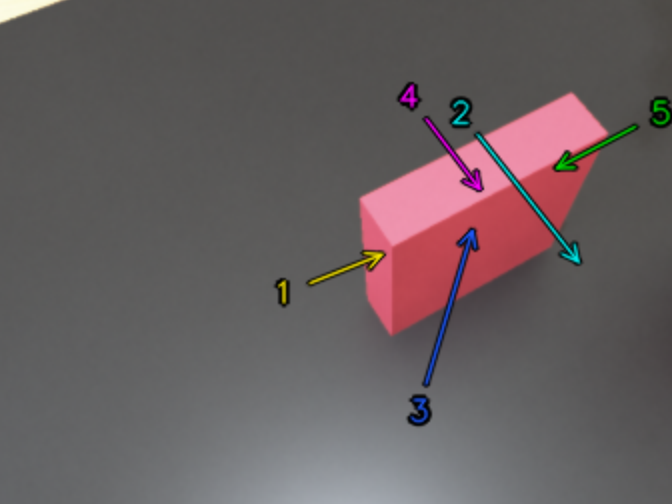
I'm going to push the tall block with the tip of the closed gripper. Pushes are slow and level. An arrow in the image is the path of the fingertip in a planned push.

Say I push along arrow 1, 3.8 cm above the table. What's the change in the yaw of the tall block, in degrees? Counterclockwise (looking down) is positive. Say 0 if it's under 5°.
0
